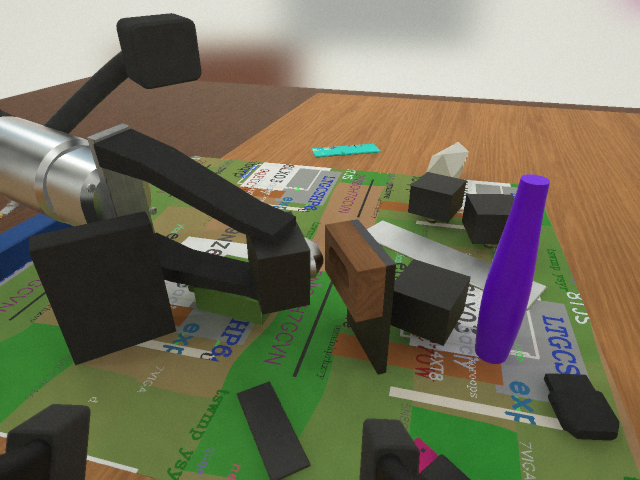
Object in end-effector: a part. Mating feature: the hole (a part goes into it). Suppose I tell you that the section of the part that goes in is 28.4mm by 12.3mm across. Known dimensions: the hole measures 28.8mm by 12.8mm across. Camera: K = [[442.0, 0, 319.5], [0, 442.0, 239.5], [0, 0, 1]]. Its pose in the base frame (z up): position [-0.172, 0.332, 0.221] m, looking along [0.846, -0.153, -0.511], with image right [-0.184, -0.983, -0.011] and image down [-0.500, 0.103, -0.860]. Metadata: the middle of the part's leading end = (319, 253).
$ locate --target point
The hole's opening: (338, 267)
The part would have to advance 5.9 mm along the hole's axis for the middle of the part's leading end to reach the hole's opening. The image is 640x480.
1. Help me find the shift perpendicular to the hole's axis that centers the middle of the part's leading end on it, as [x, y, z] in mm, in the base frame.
[-11.8, -1.5, -2.0]

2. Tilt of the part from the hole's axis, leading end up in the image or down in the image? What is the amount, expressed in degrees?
0 degrees

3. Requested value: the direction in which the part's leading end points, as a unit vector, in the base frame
[0.12, -0.99, 0.00]

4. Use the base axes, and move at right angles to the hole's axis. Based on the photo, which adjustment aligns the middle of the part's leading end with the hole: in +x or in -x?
-x

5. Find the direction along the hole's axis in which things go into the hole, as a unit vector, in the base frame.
[0.13, -0.99, 0.00]

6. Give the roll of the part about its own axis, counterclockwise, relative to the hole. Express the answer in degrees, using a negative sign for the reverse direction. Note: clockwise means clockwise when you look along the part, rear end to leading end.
-6

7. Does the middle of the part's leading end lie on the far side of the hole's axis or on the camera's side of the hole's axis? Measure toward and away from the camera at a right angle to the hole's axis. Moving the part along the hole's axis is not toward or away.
far side

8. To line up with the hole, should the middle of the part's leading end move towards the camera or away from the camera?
towards

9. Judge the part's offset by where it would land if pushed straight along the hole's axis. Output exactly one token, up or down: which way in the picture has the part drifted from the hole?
up

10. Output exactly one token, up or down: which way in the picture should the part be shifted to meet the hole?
down
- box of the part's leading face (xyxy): [315, 244, 323, 263]
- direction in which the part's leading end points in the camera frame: [0.95, -0.16, 0.26]
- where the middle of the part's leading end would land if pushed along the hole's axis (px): (330, 251)
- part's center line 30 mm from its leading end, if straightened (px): (261, 264)
